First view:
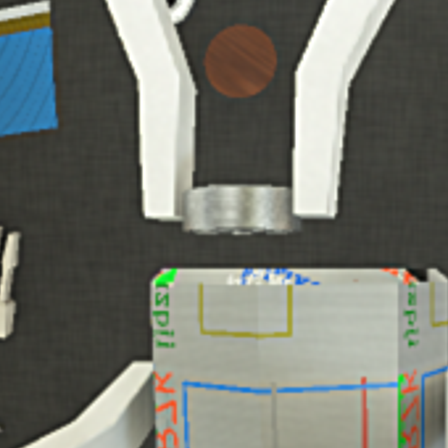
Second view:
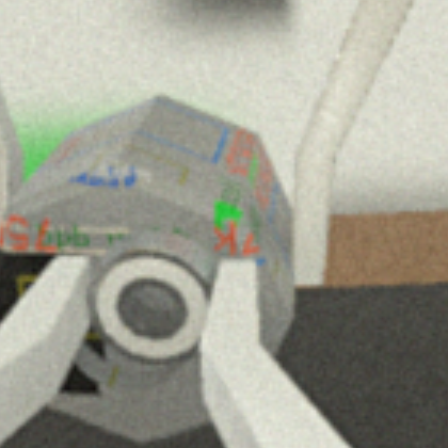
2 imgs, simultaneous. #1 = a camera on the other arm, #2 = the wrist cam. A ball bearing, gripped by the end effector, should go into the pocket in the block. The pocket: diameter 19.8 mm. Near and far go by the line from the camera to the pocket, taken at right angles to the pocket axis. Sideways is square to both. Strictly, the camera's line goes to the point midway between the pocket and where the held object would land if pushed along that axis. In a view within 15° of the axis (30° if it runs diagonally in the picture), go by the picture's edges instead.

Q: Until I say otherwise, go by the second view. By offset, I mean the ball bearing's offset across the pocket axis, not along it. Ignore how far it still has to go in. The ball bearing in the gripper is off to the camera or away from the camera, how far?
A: To the camera, 14 mm.

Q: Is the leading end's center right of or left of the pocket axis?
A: Right

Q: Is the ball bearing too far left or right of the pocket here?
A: right

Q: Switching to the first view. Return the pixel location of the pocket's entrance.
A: (302, 268)

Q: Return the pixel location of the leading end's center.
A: (241, 231)

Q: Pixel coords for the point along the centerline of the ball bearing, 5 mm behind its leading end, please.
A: (242, 199)

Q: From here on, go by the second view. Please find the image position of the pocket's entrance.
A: (124, 339)

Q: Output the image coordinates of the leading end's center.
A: (159, 288)

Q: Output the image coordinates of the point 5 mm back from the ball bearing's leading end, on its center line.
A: (153, 305)

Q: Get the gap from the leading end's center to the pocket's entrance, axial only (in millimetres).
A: 6 mm

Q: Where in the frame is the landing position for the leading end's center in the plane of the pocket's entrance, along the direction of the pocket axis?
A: (165, 271)

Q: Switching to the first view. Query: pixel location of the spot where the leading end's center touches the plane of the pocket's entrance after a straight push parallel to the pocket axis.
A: (241, 268)
